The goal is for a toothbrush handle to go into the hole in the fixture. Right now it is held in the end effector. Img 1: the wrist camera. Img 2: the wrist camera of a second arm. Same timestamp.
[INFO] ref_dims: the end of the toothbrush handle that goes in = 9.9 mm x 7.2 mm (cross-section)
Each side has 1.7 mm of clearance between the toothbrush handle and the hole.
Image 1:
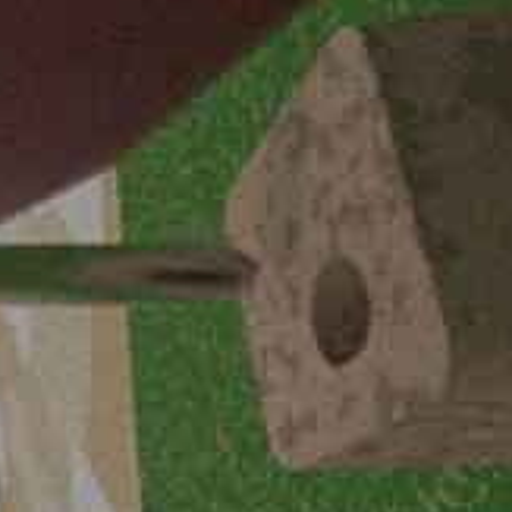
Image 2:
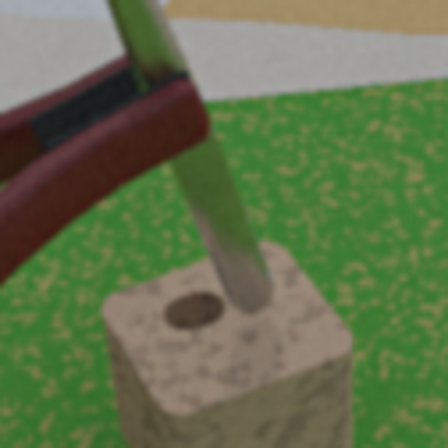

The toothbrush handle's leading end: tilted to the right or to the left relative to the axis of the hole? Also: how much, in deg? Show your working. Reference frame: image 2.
Leading end at (256, 304)
50 mm back along its center line: (181, 121)
If it were straight, that would be at (244, 95)
The difference has a component of 64.6 px to the left
At about 5.73 px/mm, that's 64.6 / 5.73 = 11.3 mm
Its rear end leans asin(11.3 / 50) = 13° that way, so its leading end points to the right
Answer: Right, 13°
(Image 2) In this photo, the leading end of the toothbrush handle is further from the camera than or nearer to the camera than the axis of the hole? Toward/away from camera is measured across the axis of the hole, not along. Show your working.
Image 2: leading end at (256, 304), hole at (194, 310)
Image 1: leading end at (241, 274), hole at (338, 312)
Let g be the gap along the axis, d the offset away from image 2's camera, and s the offset to the right in image 2
s ≈ 12.5 mm
In image 2 it looks 0.0 mm out along the axis: 0.73 g + 0.68 d - 0.02 s = 0.0
In image 1 it looks -5.4 mm across the axis (down is positive): 1.0 d - 0.06 s = -5.4
Solving: g = 4.7 mm, d = -4.6 mm
Answer: Nearer
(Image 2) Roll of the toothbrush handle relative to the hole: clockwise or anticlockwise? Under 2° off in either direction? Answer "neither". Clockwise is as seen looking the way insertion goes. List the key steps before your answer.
Across its leading end, its midline runs from (242, 309) to (270, 300)
Matched to the hole, that would run from (243, 311) to (269, 297)
So it's rolled about 17° clockwise
Answer: Clockwise
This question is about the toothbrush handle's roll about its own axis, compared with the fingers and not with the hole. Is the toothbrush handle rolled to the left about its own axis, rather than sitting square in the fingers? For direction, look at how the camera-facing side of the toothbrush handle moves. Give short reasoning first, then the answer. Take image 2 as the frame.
Across its leading end, its midline runs from (242, 309) to (270, 300)
Square in the fingers, that would run from (243, 311) to (269, 297)
So it's rolled about 17° to the left
Answer: Yes
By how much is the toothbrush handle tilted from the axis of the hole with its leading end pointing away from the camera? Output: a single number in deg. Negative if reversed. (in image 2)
5
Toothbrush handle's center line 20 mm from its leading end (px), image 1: (73, 275)
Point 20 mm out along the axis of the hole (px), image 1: (130, 328)
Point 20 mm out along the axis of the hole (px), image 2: (186, 235)
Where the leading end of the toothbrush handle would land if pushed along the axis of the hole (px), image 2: (257, 321)
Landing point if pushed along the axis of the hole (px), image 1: (285, 270)
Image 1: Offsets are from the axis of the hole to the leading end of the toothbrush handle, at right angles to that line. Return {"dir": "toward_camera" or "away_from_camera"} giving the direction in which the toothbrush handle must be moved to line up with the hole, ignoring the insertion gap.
{"dir": "toward_camera"}
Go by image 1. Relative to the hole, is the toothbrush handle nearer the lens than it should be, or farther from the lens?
Farther
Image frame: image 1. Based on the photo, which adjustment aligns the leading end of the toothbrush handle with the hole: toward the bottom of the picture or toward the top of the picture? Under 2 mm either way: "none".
Down
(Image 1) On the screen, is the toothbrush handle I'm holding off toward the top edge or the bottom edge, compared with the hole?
top
